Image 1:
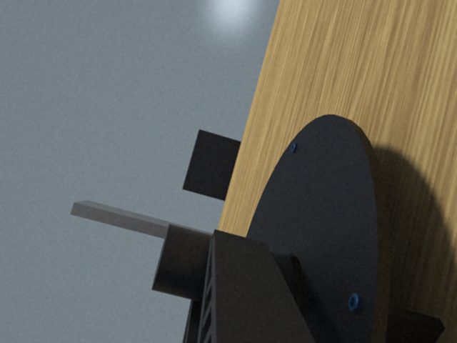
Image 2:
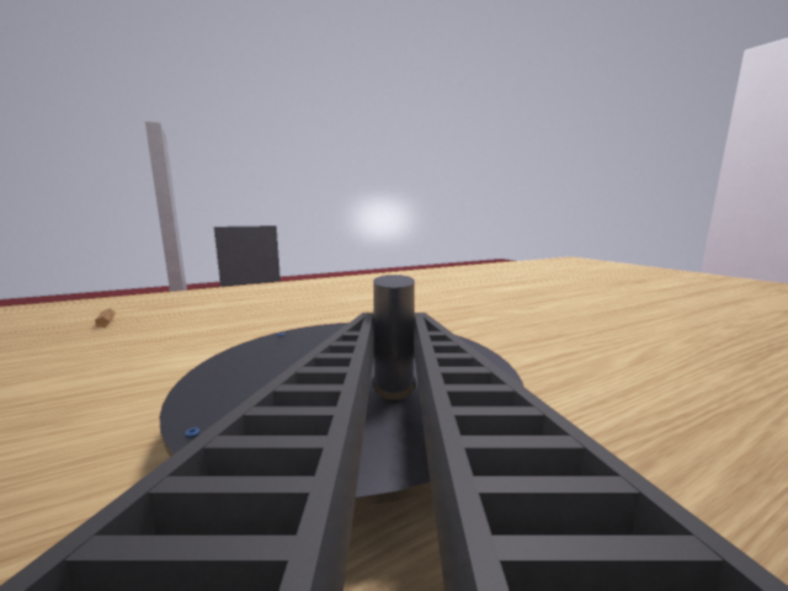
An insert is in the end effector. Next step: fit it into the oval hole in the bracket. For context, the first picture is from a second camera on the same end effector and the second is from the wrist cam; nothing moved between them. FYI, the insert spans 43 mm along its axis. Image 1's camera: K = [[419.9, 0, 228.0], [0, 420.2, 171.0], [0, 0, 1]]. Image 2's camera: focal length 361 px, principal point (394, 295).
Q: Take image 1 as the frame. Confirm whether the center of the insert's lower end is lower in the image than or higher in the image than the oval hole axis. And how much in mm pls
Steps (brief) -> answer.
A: Tip at (283, 286), oval hole at (290, 288)
Gap along the axis ≈ 2.2 mm
Pushed straight in, it lands at (290, 288)
Its miss has a component of 0.0 px down in the image
Scale that way ≈ 3.04 px/mm
Offset = 0.0 / 3.04 = 0.0 mm
So: 0.0 mm

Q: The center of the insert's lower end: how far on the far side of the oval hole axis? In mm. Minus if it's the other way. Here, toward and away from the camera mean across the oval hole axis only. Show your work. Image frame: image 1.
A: Image 1: tip at (283, 286), oval hole at (290, 288)
Image 2: tip at (393, 376), oval hole at (394, 381)
Let g be the gap along the axis, d the offset away from image 1's camera, and s the offset downward in image 1
s ≈ 0.0 mm
In image 1 it looks 2.1 mm out along the axis: 0.95 g + 0.33 d = 2.1
In image 2 it looks 0.0 mm across the axis (right is positive): -0.6 d - 0.8 s = 0.0
Solving: g = 2.2 mm, d = 0.0 mm
So: 0.0
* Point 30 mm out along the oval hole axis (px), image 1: (204, 266)
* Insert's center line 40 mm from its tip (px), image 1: (168, 257)
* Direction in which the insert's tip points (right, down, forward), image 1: [0.95, 0.27, 0.13]
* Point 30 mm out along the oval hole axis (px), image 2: (394, 315)
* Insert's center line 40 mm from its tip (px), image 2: (394, 286)
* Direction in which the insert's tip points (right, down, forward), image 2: [0.00, 0.97, 0.23]
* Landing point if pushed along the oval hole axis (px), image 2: (393, 381)
